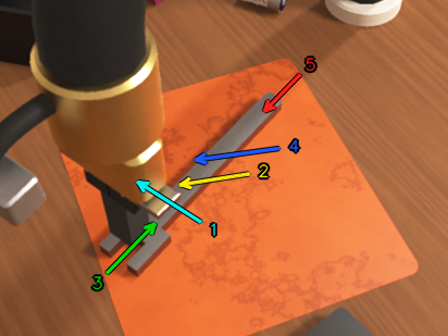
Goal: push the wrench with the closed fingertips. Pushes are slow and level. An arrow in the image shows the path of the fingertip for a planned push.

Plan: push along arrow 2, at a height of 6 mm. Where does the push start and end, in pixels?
From (248, 173) to (181, 184)

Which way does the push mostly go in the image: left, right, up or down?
left

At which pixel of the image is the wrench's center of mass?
(195, 181)

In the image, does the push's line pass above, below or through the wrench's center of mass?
Through it

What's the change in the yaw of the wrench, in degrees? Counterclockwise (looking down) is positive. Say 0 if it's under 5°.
0
